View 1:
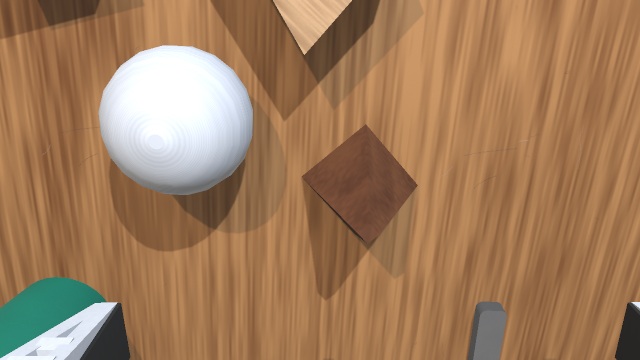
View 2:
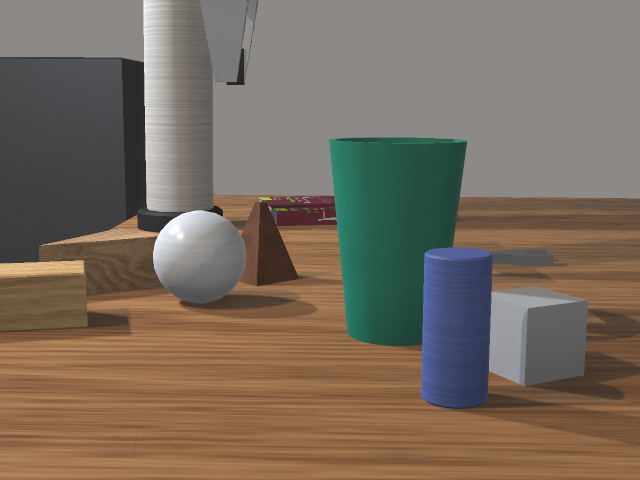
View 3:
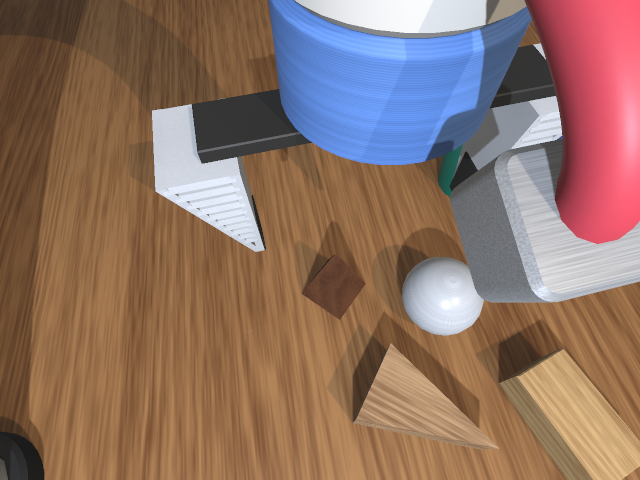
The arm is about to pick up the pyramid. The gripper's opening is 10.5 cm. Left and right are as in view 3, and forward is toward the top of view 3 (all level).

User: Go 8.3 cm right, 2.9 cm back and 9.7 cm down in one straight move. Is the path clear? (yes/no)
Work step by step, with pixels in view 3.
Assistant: Path of the gripper's tip: (361, 216) to (468, 325)
Height above the table: 14.5 cm to 4.8 cm
Nothing is in the way.
Answer: yes
